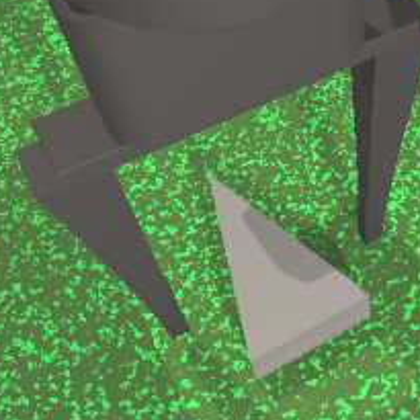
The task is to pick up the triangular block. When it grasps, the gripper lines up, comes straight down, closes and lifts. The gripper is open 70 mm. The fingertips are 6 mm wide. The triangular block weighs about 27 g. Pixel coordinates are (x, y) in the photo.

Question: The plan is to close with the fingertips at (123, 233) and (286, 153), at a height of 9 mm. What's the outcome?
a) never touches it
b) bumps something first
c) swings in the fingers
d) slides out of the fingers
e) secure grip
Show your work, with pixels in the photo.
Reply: Way in: clear.
The fingers overlap it by 8 mm from their tips.
Width at the pads: 2 mm
Once gripped, the pads press on it about 15° from head-on.
Weight: about 27 g
Center of mass: (276, 283), 49 mm horizontally from the middle of where it's gripped
The pads can hold that.
Answer: e
